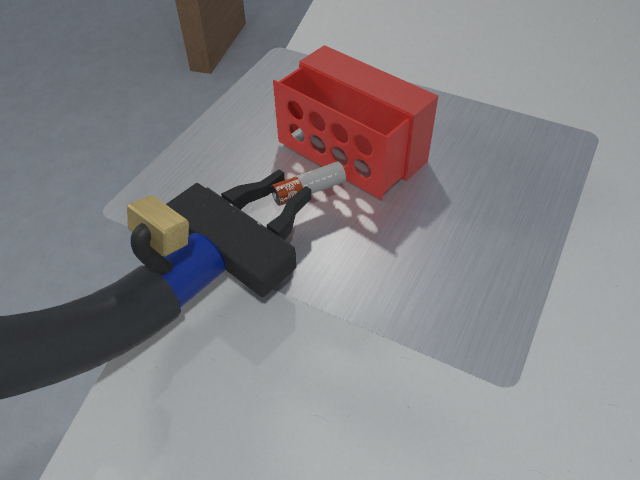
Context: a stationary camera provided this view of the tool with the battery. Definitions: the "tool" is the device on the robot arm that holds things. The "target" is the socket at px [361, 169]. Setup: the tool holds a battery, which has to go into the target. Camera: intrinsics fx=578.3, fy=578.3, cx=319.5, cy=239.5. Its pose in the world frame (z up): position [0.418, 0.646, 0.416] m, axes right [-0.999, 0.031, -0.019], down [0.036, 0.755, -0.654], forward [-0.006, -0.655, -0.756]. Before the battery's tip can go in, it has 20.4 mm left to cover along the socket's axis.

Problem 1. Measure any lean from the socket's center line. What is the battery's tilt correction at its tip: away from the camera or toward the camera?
The tip needs 11° away from the camera.
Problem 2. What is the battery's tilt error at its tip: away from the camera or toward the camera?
The tip is off by 11° toward the camera.
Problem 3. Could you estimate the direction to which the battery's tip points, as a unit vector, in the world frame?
[-0.90, -0.44, -0.02]
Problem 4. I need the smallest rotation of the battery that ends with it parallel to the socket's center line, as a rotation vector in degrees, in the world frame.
[-1, 1, 21]
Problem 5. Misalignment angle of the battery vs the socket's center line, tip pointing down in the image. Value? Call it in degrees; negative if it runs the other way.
18
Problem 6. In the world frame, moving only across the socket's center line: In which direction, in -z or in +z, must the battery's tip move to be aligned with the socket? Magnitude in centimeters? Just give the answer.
-z, 0.59 cm
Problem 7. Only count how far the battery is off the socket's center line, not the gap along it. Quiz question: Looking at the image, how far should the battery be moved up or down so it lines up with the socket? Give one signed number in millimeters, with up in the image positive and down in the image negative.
-11.4 mm
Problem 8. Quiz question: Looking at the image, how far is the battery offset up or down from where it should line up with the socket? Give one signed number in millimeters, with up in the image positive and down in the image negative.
+11.4 mm
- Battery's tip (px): [340, 171]
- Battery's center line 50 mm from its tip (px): [294, 188]
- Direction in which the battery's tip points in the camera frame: [0.88, -0.36, 0.31]
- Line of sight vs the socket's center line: 53°
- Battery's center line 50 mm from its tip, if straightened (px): [306, 199]
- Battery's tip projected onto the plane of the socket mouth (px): [354, 160]
